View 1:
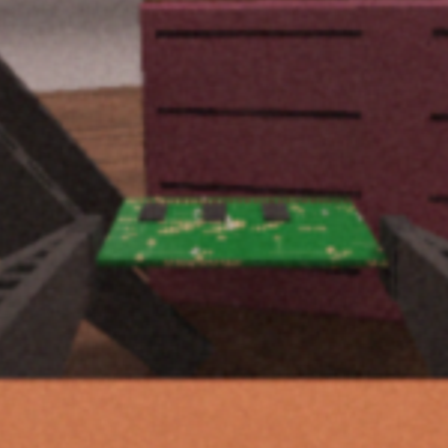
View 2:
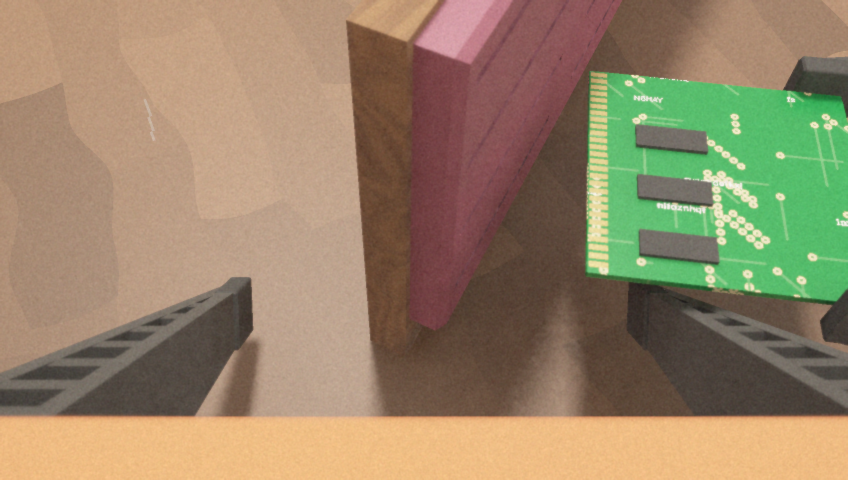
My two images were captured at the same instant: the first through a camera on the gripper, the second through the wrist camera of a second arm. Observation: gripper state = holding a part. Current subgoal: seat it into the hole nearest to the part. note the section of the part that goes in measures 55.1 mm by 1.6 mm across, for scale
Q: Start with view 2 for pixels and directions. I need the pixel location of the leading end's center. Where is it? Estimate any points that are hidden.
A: x=587, y=164
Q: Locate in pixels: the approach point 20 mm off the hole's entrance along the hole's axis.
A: x=604, y=171
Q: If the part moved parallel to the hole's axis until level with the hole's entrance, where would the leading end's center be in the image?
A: x=515, y=137
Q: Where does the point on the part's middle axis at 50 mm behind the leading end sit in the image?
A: x=831, y=190
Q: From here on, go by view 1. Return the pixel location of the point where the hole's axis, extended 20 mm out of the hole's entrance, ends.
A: x=232, y=205
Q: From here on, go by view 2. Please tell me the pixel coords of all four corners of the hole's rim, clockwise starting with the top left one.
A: x=562, y=54, x=560, y=61, x=461, y=234, x=461, y=228
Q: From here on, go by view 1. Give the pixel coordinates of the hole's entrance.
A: x=256, y=190
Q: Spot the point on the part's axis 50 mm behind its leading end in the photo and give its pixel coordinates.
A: x=241, y=254
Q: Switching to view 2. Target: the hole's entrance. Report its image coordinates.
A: x=515, y=137
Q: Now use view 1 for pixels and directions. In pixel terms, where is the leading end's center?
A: x=237, y=202
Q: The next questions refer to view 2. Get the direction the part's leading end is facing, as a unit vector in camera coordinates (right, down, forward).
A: [-0.99, -0.11, 0.06]
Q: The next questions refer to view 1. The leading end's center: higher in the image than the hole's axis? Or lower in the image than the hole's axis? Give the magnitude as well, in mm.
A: higher, 0.1 mm
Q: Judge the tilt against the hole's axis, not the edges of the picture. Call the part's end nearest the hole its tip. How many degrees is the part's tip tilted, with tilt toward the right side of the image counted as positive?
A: -19°
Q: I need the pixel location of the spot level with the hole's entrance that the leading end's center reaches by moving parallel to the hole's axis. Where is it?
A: x=256, y=189
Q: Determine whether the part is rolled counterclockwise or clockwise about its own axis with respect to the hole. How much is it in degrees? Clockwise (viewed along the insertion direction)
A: clockwise, 1 deg
